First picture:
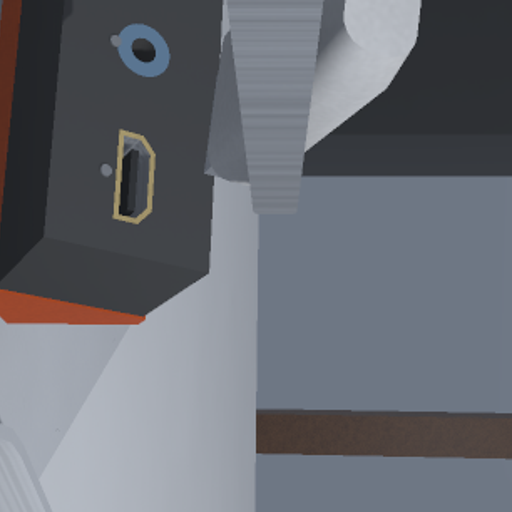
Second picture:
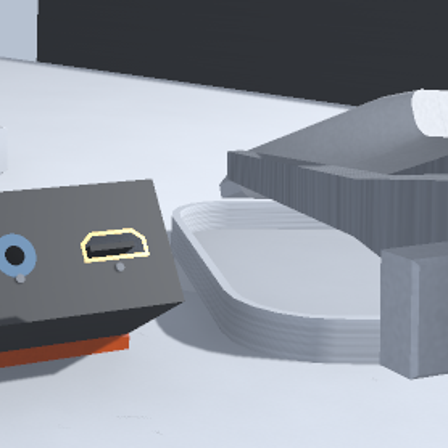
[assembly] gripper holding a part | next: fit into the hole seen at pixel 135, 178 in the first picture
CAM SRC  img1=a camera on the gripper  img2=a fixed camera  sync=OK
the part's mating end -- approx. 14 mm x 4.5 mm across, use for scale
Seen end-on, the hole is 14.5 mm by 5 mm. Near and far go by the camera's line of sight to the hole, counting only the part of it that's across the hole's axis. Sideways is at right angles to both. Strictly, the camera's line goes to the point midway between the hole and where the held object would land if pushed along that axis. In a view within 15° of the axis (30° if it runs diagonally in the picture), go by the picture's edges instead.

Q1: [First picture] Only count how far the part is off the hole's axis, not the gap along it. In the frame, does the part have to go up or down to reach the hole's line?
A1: It has to go up in the frame.
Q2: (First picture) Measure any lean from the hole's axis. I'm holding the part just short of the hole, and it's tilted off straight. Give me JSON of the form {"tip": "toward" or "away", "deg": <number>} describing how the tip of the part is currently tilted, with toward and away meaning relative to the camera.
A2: {"tip": "away", "deg": 11}
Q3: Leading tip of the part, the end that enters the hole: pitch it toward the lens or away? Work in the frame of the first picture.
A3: Toward the lens
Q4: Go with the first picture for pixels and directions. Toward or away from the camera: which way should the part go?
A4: Away from the camera
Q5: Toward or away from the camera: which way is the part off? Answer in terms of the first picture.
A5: Toward the camera
